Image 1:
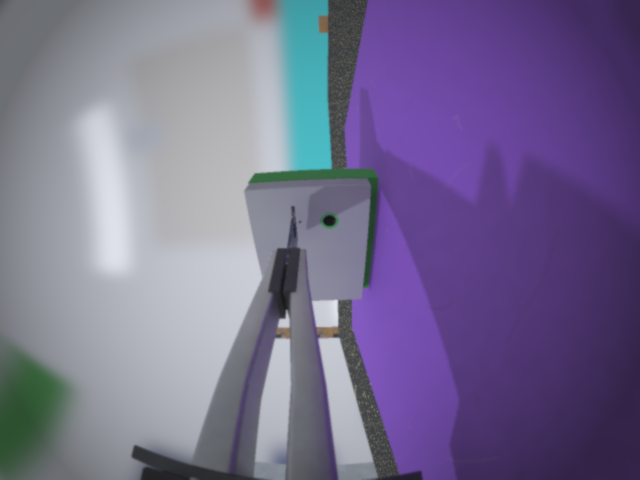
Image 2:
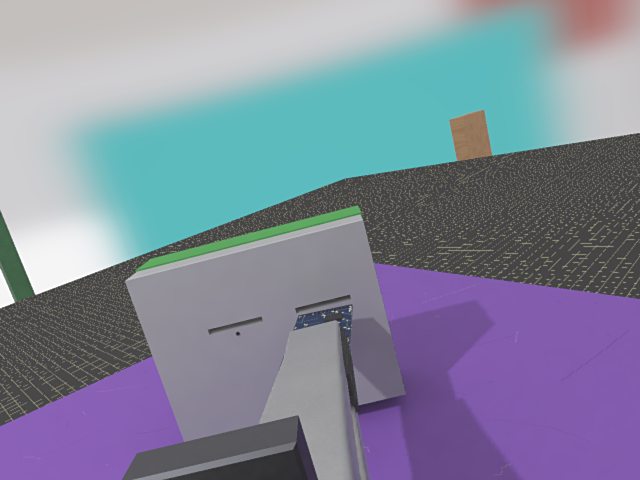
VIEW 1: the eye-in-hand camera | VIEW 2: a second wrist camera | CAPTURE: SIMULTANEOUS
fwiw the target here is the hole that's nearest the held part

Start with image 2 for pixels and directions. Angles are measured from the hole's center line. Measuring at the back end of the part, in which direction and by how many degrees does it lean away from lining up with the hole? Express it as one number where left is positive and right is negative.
+6°
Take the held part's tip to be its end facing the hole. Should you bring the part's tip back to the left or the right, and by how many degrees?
The left, 6°
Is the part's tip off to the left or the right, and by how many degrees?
The right, 6°
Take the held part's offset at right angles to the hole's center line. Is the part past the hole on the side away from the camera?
Yes
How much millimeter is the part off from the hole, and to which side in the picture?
1.1 mm to the right
